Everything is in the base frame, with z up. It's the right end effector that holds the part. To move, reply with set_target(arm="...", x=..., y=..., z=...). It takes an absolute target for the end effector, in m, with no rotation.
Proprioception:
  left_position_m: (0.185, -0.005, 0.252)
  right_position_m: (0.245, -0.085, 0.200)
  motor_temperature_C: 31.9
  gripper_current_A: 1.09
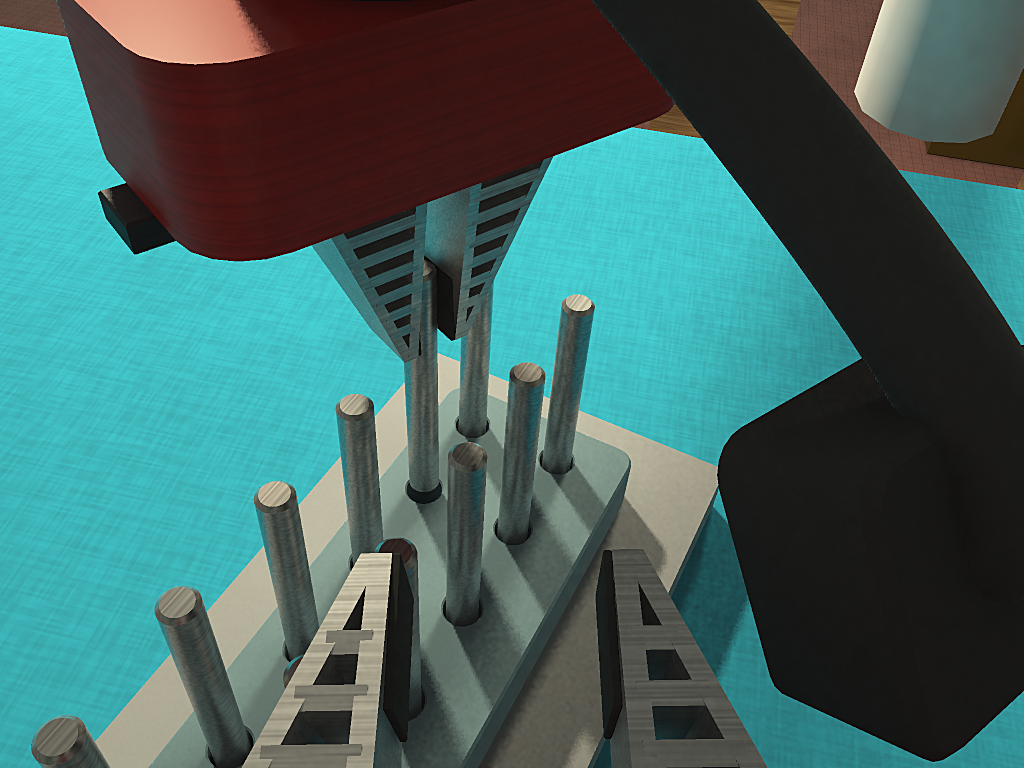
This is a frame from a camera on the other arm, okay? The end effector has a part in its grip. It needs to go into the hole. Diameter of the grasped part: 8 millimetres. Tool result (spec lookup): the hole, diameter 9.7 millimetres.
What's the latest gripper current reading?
1.09 A
